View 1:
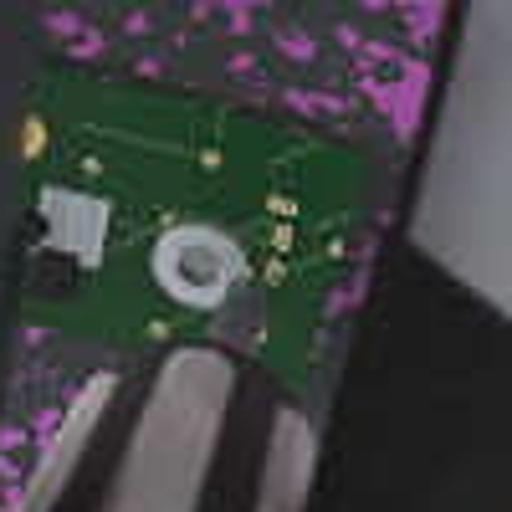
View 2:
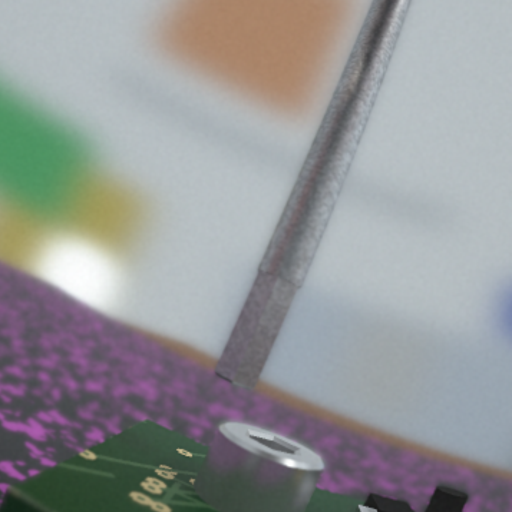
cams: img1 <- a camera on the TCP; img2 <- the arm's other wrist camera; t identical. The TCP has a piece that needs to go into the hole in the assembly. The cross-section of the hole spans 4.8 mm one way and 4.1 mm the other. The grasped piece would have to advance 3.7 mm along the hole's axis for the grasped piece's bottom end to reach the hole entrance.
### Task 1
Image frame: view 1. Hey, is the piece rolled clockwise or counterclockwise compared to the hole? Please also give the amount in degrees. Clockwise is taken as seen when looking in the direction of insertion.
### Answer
Can't tell exactly from this view: somewhere between 5° clockwise and 27° counterclockwise. A closer look or another angle would help.

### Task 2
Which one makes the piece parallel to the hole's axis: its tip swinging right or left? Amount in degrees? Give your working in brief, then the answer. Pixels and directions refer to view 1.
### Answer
Tip at (247, 294)
50 mm back along its center line: (207, 417)
If it were straight, that would be at (216, 420)
The difference has a component of 9.7 px left
At about 13.37 px/mm, that's 9.7 / 13.37 = 0.7 mm
Its rear end leans asin(0.7 / 50) = 1° that way, so its tip points right
So: Left, 1°
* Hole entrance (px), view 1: (199, 267)
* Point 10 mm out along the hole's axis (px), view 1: (192, 286)
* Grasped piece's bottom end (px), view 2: (233, 381)
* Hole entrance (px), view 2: (273, 442)
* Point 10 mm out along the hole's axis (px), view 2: (317, 338)
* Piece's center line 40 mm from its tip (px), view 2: (384, 20)
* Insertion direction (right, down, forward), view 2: [-0.37, 0.85, -0.37]
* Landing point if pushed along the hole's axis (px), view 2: (217, 418)
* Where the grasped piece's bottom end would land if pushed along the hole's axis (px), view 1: (248, 287)
